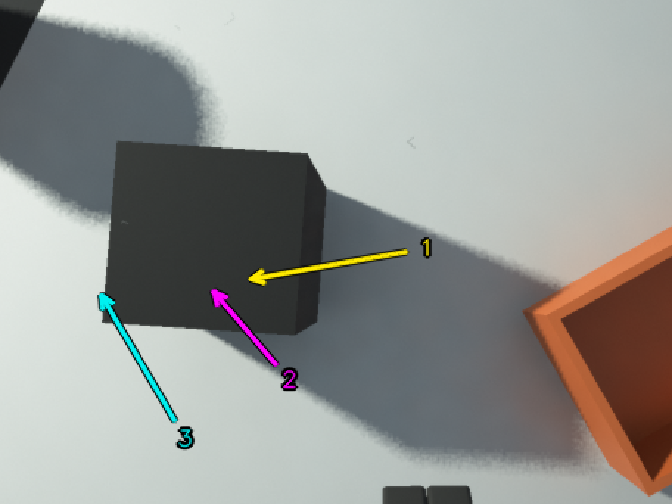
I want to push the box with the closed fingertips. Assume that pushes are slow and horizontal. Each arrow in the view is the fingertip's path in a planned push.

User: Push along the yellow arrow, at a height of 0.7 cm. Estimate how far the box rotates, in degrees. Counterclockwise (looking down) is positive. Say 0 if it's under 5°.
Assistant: -29
